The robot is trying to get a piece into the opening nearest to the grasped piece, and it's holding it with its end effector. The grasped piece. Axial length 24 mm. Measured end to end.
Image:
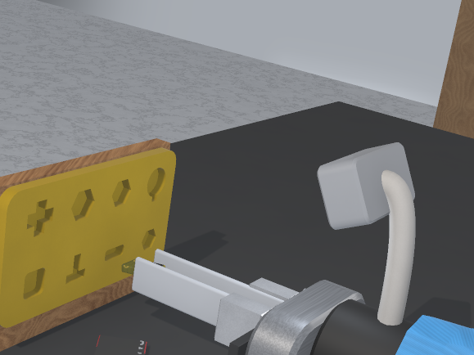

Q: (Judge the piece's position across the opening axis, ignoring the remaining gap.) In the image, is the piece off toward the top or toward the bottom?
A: Bottom
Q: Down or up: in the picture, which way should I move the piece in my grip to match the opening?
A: up
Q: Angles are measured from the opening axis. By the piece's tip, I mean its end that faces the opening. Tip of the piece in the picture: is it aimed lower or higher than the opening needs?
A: lower
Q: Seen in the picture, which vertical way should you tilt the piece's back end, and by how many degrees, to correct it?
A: Down, 7°
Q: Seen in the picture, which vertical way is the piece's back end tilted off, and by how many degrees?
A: Up, 7°
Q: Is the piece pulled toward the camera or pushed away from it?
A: pushed
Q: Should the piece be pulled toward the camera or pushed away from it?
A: pulled
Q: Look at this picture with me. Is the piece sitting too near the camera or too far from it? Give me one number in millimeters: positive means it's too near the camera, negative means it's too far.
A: -2.2 mm
